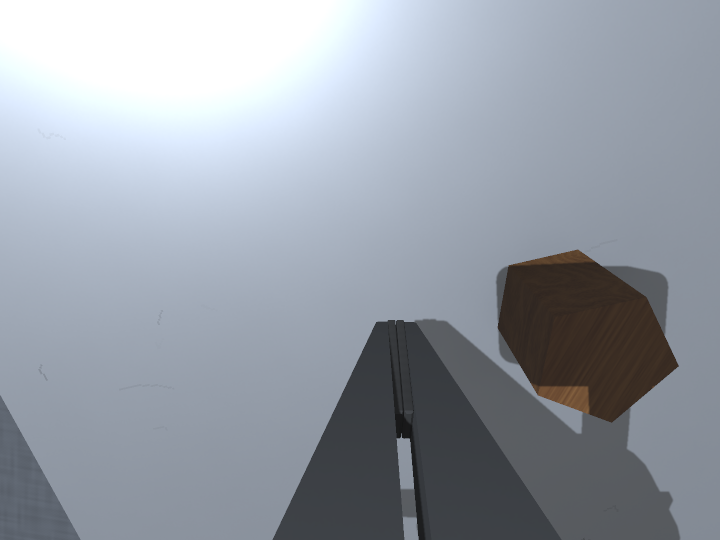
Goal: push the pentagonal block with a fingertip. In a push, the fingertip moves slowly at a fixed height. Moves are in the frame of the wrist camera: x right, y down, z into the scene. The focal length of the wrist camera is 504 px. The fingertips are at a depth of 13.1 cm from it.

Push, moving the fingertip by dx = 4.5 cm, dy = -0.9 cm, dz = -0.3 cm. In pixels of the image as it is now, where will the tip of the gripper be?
(573, 300)

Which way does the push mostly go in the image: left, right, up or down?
right

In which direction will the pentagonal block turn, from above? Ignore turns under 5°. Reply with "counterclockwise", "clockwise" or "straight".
clockwise

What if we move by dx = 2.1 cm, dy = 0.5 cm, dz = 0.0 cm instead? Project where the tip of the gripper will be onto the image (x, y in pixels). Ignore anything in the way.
(477, 350)

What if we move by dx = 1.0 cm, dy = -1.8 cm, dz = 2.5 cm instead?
(423, 263)

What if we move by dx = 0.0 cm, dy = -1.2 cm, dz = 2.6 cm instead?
(388, 284)

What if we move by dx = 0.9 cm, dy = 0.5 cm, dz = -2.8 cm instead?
(449, 371)
